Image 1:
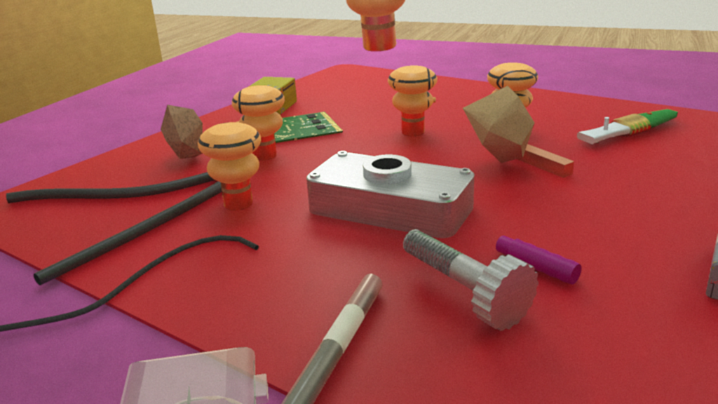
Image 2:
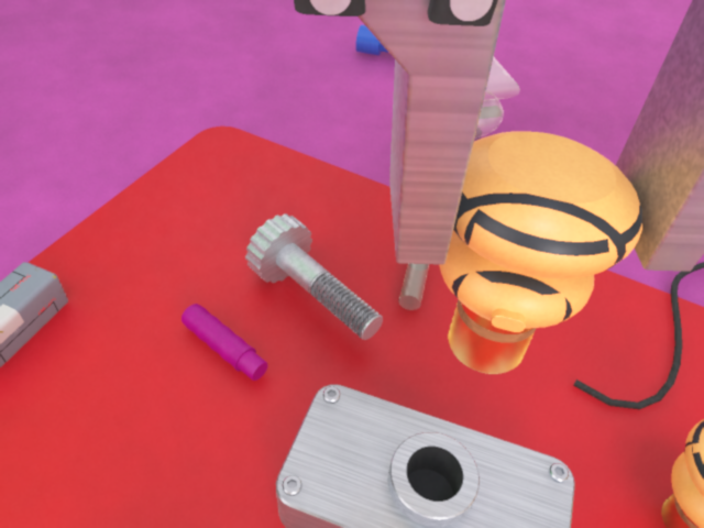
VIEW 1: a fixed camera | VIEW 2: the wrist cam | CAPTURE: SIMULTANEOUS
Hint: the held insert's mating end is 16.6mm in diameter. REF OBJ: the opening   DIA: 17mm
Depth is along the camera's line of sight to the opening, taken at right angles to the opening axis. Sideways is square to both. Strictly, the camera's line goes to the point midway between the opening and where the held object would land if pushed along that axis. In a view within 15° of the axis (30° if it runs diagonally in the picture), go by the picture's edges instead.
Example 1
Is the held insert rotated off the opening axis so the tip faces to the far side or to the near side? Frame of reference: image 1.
far side
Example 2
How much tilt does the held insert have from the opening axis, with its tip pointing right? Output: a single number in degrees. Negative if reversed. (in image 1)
+2
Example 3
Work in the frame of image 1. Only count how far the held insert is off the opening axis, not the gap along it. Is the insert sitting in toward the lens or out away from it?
in
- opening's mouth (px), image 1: x=386, y=163
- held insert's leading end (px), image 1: x=379, y=46
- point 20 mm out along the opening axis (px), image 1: x=385, y=128
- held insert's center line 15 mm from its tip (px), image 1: x=377, y=16
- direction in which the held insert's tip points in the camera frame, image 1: [0.09, 0.86, 0.49]
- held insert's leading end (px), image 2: x=485, y=344
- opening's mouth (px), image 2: x=434, y=472
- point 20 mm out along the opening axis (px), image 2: x=445, y=441
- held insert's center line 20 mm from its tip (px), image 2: x=509, y=279
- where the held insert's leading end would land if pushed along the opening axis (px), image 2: x=440, y=469
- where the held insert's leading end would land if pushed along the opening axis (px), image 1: x=383, y=164
